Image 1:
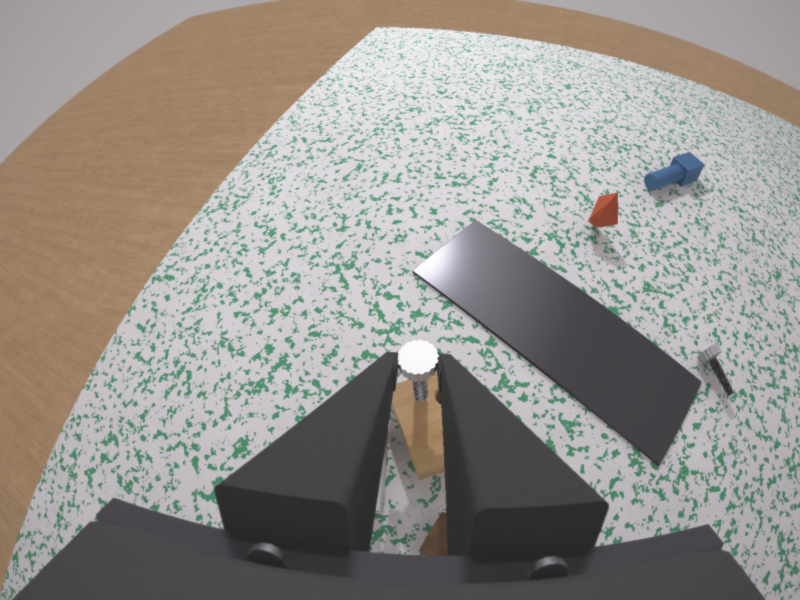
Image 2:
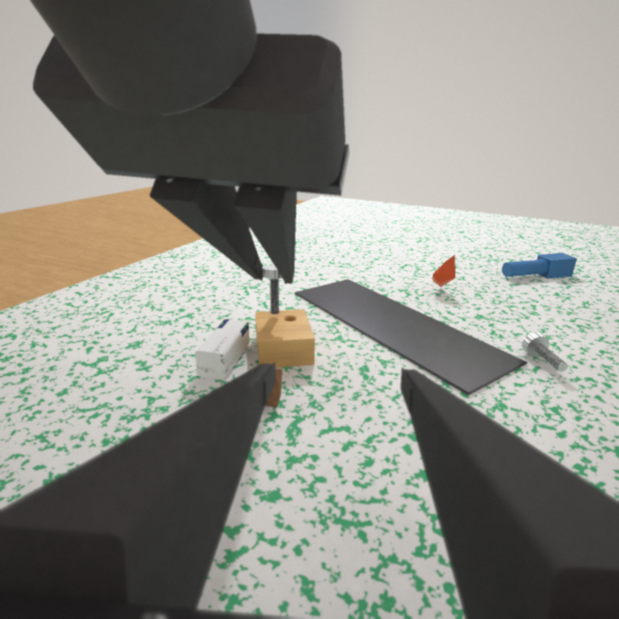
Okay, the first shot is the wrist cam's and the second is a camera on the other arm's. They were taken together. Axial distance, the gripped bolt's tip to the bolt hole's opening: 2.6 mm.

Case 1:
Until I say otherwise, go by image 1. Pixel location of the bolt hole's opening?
(443, 396)
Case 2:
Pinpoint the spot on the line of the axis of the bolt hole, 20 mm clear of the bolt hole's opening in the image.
(445, 377)
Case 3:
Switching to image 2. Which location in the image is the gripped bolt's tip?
(274, 313)
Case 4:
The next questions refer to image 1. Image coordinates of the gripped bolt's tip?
(420, 395)
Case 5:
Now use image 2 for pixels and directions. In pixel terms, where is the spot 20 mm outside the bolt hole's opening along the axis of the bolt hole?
(289, 287)
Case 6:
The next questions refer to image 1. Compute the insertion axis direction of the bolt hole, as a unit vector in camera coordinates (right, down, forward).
[0.07, 0.57, 0.82]
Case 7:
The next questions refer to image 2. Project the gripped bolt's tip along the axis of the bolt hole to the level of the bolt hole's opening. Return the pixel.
(274, 317)
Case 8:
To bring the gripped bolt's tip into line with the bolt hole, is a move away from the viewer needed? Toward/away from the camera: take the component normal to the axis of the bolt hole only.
No
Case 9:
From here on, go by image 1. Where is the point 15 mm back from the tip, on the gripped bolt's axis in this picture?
(419, 376)
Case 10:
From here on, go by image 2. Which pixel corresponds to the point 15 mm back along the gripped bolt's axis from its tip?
(274, 289)
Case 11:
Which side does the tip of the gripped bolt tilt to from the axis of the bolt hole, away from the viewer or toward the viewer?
Toward
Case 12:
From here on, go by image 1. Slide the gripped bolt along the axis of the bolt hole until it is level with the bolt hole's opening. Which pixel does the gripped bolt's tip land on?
(420, 397)
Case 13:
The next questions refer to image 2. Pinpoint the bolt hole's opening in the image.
(289, 318)
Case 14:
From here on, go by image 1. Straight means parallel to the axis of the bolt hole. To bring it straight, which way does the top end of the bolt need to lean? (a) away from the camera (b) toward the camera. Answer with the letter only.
b
